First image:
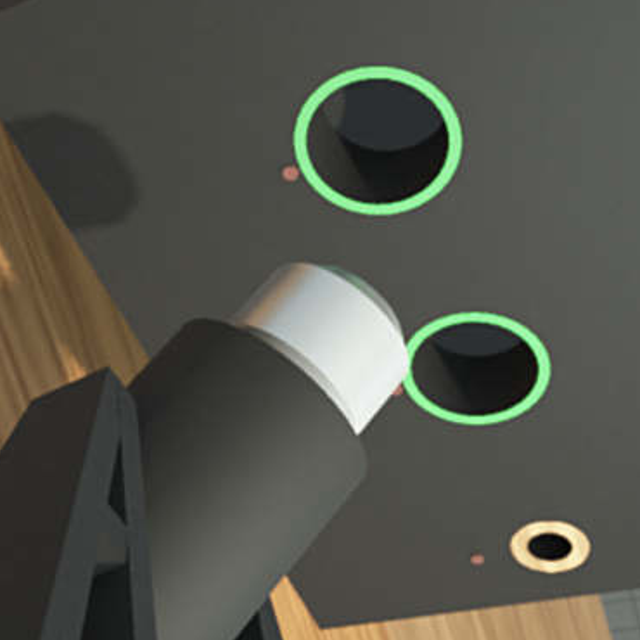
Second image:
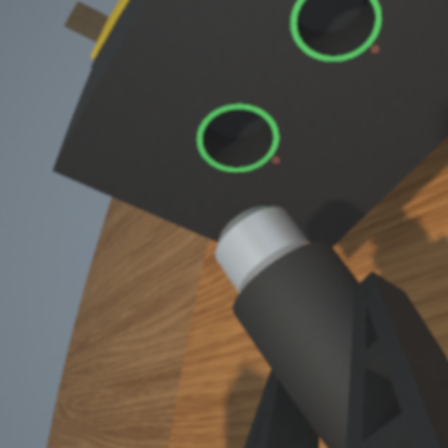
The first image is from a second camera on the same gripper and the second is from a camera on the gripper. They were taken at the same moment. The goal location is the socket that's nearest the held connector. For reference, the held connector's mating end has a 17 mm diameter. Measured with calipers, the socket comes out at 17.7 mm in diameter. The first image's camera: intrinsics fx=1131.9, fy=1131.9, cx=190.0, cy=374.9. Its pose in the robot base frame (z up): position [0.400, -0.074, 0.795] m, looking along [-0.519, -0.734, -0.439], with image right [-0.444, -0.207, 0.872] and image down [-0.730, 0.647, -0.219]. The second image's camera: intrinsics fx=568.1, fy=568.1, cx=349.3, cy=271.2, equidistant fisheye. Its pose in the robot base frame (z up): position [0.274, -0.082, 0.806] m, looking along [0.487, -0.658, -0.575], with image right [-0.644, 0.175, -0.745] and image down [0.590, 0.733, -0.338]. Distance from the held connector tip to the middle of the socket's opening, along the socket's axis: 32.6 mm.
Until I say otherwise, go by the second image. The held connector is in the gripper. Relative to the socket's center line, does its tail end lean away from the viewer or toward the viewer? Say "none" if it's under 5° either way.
Away
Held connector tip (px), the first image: [352, 309]
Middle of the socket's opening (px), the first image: [376, 143]
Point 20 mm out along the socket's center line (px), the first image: [361, 233]
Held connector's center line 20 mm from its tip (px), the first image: [231, 448]
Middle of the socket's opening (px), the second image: [237, 139]
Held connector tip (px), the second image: [244, 226]
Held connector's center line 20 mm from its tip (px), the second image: [300, 304]
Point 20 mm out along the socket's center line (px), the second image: [240, 190]
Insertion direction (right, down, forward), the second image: [-0.17, -0.73, 0.66]
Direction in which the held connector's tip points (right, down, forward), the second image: [-0.59, -0.77, 0.25]
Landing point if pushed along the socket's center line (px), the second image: [239, 136]
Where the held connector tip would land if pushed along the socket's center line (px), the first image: [379, 150]
